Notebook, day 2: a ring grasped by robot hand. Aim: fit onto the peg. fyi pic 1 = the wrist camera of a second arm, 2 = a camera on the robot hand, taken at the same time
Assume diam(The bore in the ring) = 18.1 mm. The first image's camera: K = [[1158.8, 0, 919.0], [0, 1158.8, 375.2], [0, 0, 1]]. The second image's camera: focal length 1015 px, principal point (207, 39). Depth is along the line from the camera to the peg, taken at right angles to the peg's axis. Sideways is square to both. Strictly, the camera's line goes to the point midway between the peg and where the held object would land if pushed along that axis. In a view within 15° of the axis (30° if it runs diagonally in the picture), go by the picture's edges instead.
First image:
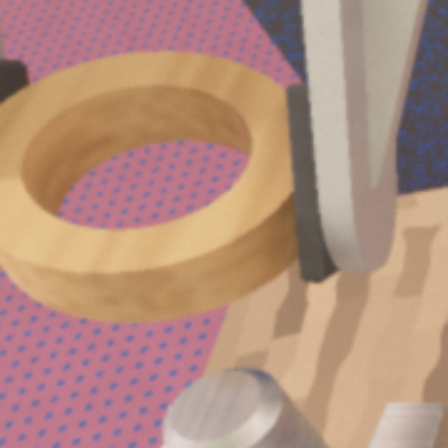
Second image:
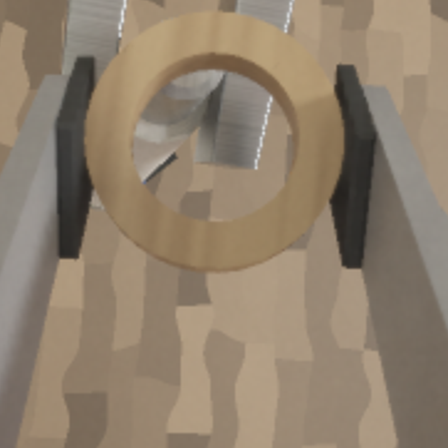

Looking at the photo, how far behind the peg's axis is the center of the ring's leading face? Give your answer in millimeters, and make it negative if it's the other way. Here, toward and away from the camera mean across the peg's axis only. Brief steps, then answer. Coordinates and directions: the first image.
The first image: leading end at (168, 208), peg at (216, 405)
The second image: leading end at (213, 147), peg at (185, 55)
Let g be the gap along the axis, d the offset away from the first image's camera, and s the offset to the right in the first image
s ≈ 7.7 mm
In the first image it looks 17.1 mm out along the axis: 0.72 g + 0.7 d - 0.03 s = 17.1
In the second image it looks 8.5 mm across the axis (right is positive): 0.95 d - 0.32 s = 8.5
Solving: g = 12.9 mm, d = 11.5 mm
=> 11.5

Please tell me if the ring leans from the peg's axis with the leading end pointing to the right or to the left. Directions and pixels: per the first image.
Left

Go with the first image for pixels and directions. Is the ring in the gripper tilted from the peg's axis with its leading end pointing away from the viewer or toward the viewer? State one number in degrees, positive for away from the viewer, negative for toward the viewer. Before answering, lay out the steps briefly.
If it were straight, the ring would be seen about 53° from end-on
It's seen about 46° from end-on
Its tail end leans 53 - 46 = 7° toward the viewer, so its leading end points away from the viewer
=> 7
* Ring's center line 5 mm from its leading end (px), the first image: (149, 171)
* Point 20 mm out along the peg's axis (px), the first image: (93, 267)
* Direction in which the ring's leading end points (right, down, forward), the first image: [-0.16, 0.57, 0.80]
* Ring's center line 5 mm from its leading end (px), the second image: (214, 139)
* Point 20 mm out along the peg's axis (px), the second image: (216, 11)
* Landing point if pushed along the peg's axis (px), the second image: (193, 163)
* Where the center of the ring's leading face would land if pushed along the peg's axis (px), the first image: (236, 296)

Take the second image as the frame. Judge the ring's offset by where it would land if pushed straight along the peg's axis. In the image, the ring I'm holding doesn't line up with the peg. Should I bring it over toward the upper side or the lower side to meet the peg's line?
upper
